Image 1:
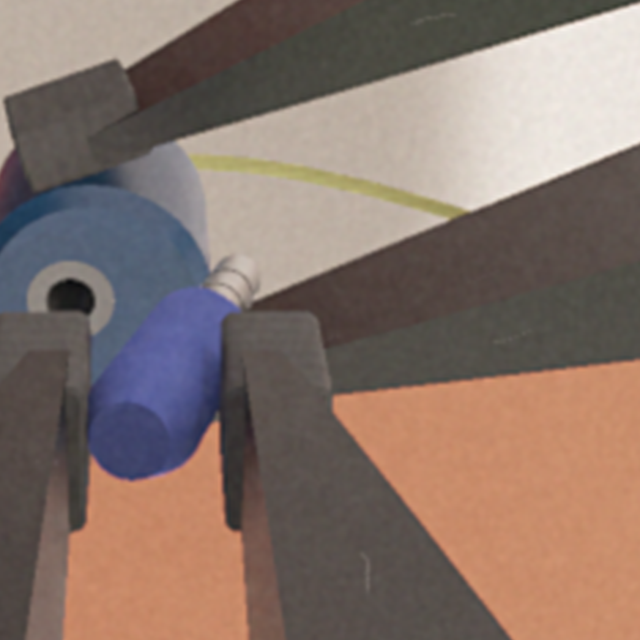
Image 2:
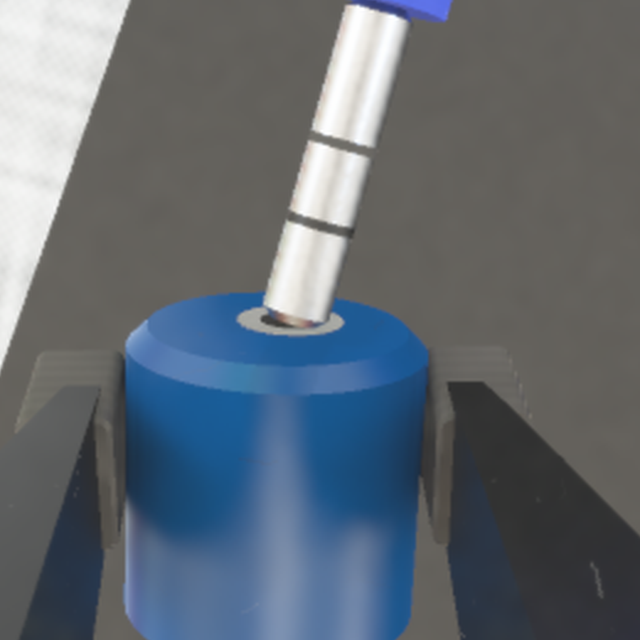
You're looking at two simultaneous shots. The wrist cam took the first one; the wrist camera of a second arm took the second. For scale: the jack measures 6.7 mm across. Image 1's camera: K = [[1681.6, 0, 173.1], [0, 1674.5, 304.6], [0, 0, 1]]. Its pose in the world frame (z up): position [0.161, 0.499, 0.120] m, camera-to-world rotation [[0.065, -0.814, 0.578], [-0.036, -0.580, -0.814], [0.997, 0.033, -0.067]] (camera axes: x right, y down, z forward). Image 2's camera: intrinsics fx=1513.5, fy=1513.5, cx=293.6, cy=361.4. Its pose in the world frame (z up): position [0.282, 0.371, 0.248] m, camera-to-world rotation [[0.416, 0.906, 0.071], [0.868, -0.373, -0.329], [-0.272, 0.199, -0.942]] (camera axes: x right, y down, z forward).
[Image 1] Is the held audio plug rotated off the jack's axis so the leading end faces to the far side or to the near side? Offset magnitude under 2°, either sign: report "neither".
far side

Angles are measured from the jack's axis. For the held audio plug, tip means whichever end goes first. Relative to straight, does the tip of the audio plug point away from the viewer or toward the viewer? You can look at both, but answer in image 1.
away

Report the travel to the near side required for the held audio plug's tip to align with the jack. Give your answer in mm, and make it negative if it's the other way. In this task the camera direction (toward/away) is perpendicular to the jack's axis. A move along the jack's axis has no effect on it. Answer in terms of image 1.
-6

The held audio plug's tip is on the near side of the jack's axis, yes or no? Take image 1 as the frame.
yes

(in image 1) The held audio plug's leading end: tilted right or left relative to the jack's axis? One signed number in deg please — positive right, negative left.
11

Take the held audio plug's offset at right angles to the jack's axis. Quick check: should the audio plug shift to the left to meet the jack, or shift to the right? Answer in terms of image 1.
It should shift to the left.

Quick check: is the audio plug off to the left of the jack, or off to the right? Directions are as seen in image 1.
It's off to the right.

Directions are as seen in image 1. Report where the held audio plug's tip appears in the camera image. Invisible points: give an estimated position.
[237, 277]

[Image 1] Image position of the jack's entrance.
[70, 300]

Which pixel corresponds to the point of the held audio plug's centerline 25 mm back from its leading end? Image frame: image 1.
[205, 326]

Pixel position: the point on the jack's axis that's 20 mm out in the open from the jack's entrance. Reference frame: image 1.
[63, 370]

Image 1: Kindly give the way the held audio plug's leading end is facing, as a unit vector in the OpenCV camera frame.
[0.19, -0.24, 0.95]

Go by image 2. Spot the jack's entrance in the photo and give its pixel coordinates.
[290, 320]

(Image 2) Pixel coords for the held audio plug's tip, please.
[293, 321]

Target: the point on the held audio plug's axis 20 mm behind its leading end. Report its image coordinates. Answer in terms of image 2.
[352, 112]

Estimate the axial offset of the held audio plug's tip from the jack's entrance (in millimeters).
6

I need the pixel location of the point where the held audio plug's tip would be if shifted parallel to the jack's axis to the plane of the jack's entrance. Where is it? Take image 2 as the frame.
[290, 386]

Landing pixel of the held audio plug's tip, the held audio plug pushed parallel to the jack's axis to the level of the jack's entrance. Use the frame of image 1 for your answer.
[235, 257]
